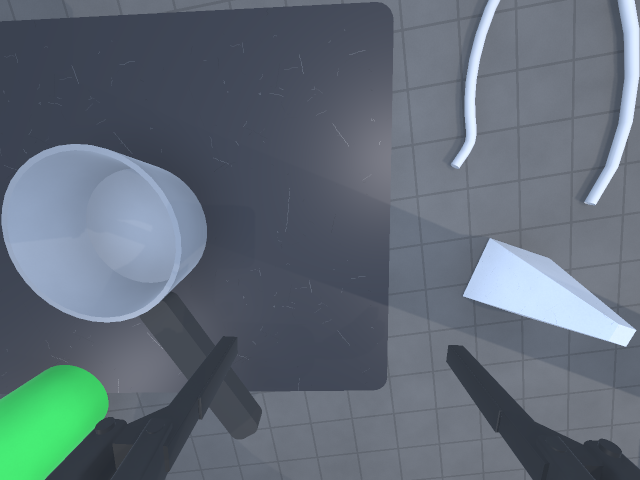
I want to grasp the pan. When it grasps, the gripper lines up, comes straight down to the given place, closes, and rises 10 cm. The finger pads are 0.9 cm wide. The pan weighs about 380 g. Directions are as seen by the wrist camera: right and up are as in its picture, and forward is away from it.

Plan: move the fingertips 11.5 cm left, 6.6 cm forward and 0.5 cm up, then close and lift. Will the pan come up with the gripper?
No
